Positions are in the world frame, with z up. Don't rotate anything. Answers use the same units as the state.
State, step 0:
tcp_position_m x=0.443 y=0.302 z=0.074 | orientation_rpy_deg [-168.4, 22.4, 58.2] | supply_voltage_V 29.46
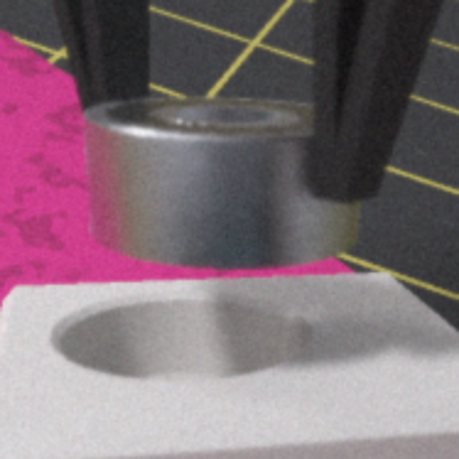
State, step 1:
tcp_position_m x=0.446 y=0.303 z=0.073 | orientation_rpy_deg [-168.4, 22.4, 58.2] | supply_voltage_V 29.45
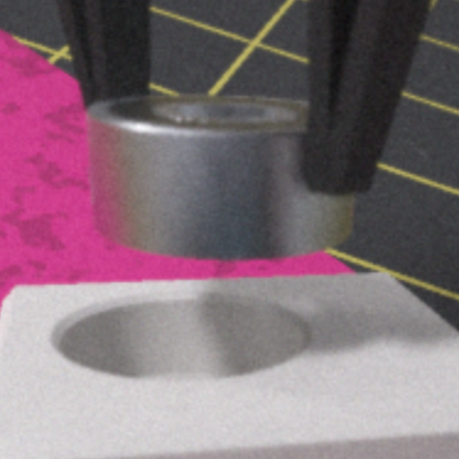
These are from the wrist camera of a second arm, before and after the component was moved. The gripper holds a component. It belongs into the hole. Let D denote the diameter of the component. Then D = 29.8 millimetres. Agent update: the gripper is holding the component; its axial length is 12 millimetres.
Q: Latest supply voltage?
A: 29.45 V

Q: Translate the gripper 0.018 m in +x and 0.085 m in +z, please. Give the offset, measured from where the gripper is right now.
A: x=0.018 y=0.000 z=0.085
